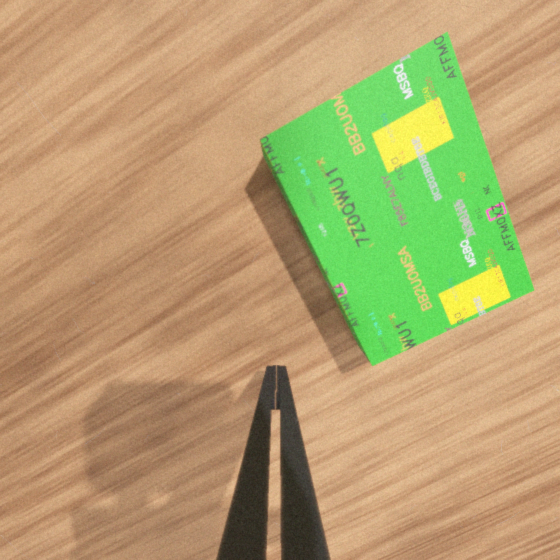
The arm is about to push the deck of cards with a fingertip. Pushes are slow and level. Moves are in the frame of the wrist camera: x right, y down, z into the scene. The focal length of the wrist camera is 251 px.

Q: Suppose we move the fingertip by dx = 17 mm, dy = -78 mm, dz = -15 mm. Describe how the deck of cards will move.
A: It slides, and turns clockwise by about 20° (seen from above).

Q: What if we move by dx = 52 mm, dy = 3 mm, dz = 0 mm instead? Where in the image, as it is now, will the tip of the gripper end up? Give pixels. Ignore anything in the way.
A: (395, 377)

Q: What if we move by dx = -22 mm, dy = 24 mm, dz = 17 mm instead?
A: (232, 404)

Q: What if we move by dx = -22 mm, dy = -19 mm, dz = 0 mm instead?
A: (225, 325)
